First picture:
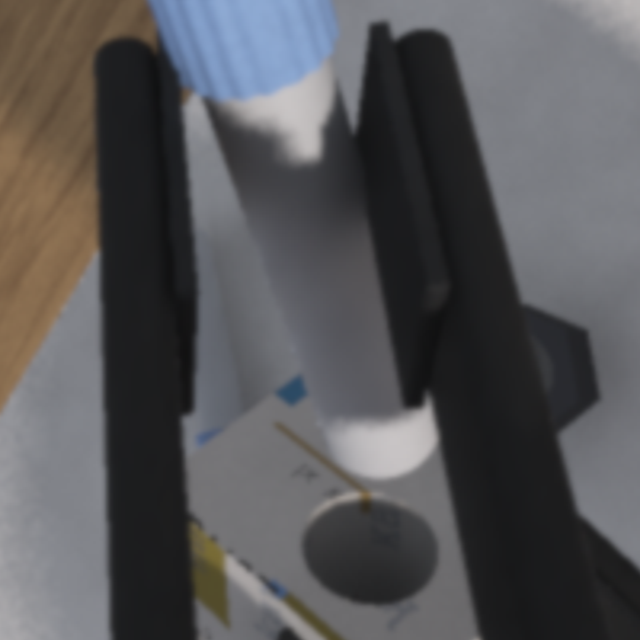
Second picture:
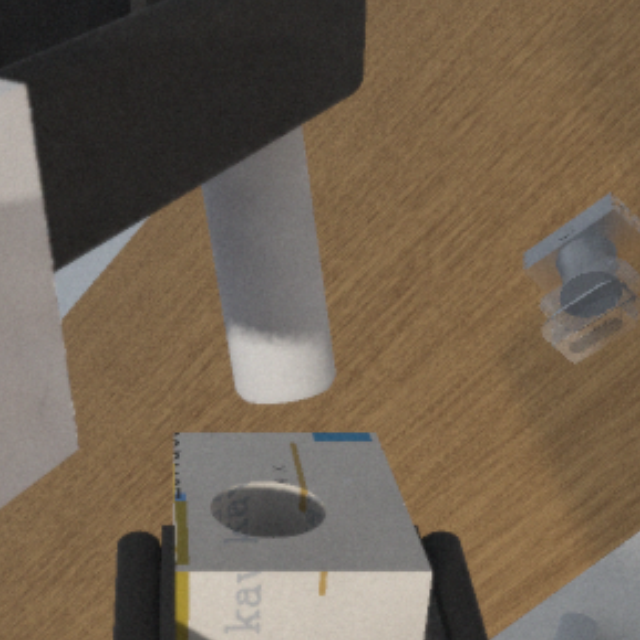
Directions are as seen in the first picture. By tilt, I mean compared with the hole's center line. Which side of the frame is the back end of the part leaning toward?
Left
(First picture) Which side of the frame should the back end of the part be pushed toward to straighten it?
Right
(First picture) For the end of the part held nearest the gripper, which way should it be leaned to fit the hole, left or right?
right
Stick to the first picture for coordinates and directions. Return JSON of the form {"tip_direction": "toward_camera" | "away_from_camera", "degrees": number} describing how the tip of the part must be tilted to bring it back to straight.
{"tip_direction": "toward_camera", "degrees": 3}
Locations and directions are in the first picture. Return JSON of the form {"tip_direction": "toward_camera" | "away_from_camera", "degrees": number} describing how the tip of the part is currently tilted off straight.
{"tip_direction": "away_from_camera", "degrees": 3}
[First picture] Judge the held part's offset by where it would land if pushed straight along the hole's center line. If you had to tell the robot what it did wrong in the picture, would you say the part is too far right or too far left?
I'd say it's too far right.
